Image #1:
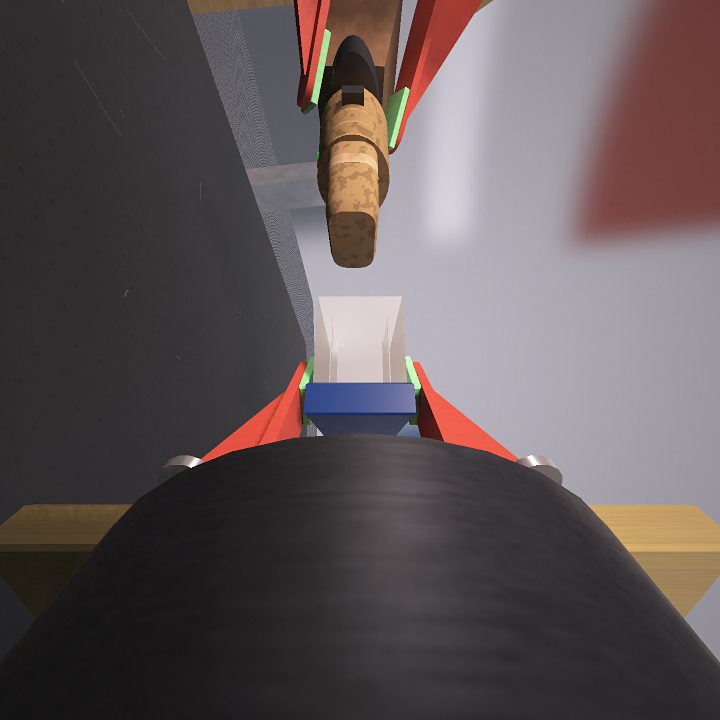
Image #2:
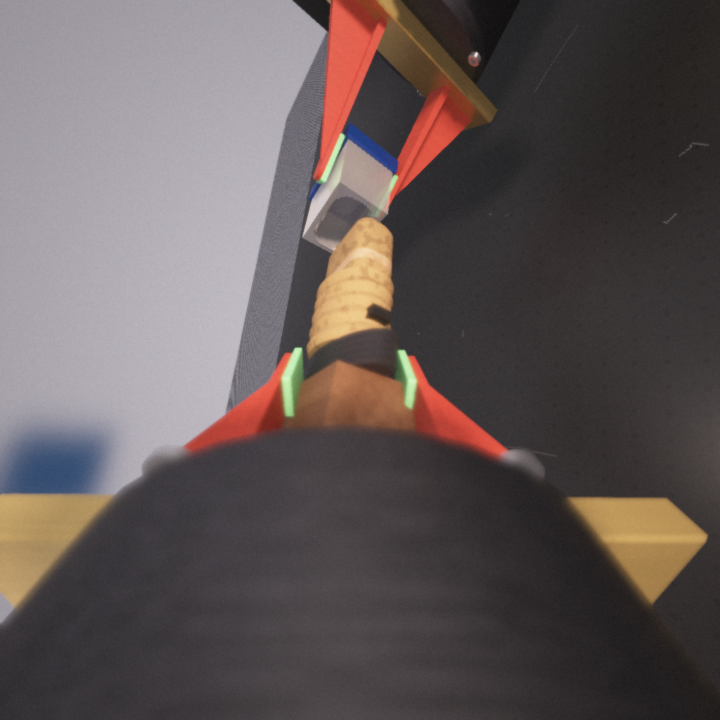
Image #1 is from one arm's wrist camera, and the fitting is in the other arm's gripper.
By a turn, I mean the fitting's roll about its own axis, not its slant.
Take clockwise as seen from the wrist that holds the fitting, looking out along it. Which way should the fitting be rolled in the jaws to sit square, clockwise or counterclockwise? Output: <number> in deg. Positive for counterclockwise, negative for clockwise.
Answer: +31
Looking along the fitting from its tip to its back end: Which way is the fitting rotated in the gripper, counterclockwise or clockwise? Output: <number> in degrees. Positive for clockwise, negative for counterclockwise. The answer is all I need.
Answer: -31
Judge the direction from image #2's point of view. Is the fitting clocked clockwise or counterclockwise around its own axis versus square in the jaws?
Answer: clockwise
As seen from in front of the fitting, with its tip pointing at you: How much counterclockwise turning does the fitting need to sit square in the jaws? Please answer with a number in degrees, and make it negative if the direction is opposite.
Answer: -31
